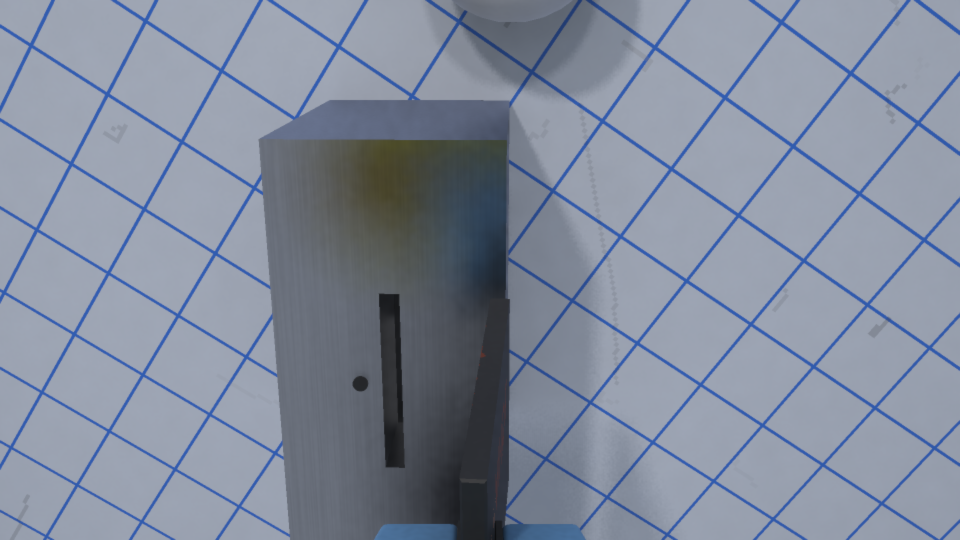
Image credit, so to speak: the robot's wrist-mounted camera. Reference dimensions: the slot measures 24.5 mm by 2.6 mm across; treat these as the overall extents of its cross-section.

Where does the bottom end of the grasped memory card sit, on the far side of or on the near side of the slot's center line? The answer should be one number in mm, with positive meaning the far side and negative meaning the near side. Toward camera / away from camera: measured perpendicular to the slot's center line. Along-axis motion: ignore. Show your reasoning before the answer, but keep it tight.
Leading end at (500, 392), slot at (392, 383)
Gap along the axis ≈ 11.6 mm
Pushed straight in, it lands at (501, 353)
Its miss has a component of 50.1 px to the near side
Scale that way ≈ 7.18 px/mm
Offset = 50.1 / 7.18 = 7.0 mm
So: -7.0

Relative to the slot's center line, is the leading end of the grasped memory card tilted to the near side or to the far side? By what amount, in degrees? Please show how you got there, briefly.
Leading end at (500, 392)
20 mm back along its center line: (486, 506)
If it were straight, that would be at (496, 487)
The difference has a component of 21.2 px to the far side
At about 9.48 px/mm, that's 21.2 / 9.48 = 2.2 mm
Its rear end leans asin(2.2 / 20) = 6° that way, so its leading end points to the near side
So: 6° to the near side

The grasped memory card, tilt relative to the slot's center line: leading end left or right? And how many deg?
1° right
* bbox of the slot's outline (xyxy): [378, 293, 404, 467]
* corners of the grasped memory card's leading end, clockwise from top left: (490, 297), (509, 298), (508, 479), (491, 478)
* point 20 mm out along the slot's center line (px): (366, 463)
